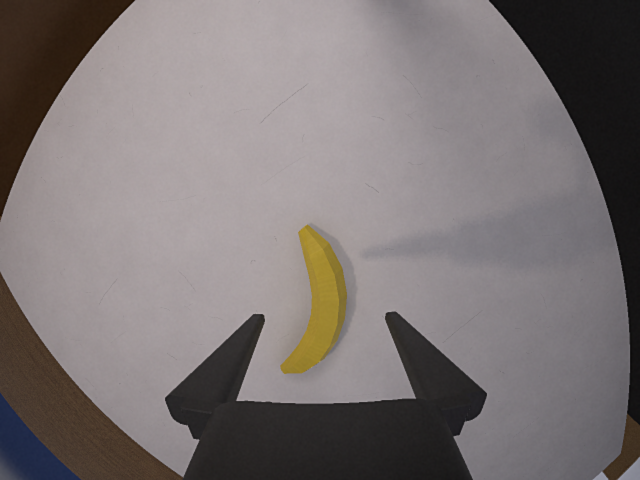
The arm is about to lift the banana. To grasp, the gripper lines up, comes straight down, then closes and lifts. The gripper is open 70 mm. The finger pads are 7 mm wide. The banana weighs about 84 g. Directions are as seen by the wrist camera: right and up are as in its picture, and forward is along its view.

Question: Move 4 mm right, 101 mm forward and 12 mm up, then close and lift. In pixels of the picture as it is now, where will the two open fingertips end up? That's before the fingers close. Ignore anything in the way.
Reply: [289, 276] and [365, 274]

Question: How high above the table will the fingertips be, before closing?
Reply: 10 mm

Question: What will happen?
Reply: It's held firmly, and lifts cleanly.
